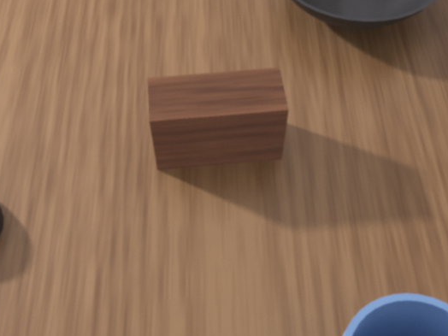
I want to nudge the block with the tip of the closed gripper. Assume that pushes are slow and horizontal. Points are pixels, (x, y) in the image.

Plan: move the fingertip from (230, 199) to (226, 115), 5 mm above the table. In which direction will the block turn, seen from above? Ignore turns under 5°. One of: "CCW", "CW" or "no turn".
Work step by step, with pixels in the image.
In the image, it goes mostly up.
The center of mass is at (216, 119). Projected to the push's height, it's at (217, 139).
The push's line passes right of the center of mass.
Pushing up, right of the center of mass, turns it counterclockwise.
Answer: CCW
